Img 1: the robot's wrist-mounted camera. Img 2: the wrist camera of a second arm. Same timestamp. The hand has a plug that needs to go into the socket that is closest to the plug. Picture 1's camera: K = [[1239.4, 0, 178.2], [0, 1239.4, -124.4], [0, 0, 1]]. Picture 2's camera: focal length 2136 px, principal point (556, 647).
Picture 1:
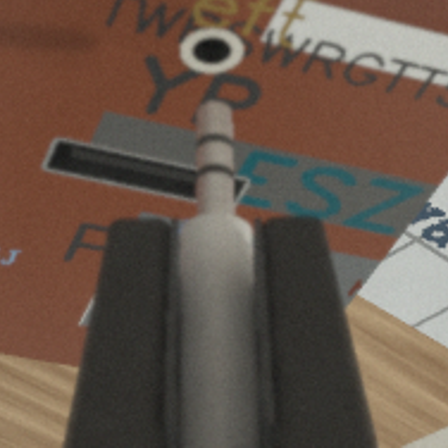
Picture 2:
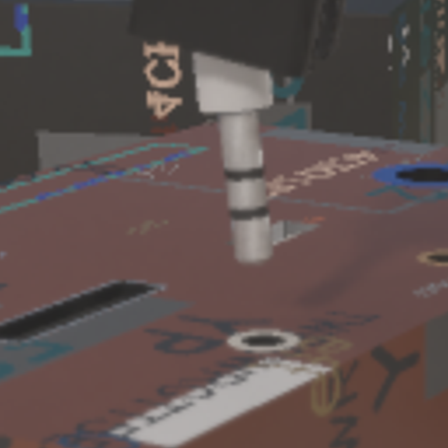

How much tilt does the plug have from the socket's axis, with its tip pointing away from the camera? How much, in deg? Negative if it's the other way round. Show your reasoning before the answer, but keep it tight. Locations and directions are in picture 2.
Tip at (255, 261)
10 mm back along its center line: (241, 151)
If it were straight, that would be at (250, 151)
The difference has a component of 0.8 px further from the camera
At about 2.23 px/mm, that's 0.8 / 2.23 = 0.4 mm
Its back end leans asin(0.4 / 10) = 2° that way, so its tip points nearer to the camera
Final answer: -2
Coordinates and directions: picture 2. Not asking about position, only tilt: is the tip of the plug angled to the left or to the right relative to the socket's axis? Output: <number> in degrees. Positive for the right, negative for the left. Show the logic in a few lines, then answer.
Tip at (255, 261)
10 mm back along its center line: (241, 151)
If it were straight, that would be at (250, 151)
The difference has a component of 8.9 px to the left
At about 11.26 px/mm, that's 8.9 / 11.26 = 0.8 mm
Its back end leans asin(0.8 / 10) = 5° that way, so its tip points to the right
Final answer: 5
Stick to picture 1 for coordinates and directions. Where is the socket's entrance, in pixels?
(211, 50)
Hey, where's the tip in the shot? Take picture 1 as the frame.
(213, 108)
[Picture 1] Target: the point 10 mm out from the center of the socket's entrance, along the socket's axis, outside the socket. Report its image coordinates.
(214, 124)
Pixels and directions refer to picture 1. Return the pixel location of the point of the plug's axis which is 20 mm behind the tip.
(217, 292)
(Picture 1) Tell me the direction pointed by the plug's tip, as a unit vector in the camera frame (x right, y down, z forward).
[0.01, -0.69, 0.73]
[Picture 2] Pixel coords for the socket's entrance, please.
(263, 341)
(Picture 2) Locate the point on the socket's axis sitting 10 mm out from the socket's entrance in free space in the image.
(259, 234)
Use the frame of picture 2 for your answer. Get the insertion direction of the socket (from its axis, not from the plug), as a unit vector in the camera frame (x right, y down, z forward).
[-0.02, 0.91, 0.41]
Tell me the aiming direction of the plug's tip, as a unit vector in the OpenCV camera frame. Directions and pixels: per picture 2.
[0.06, 0.92, 0.39]
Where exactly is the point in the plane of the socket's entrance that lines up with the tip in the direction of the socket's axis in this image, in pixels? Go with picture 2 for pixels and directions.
(258, 340)
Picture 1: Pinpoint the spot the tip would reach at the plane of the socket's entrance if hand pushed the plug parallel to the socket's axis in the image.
(211, 54)
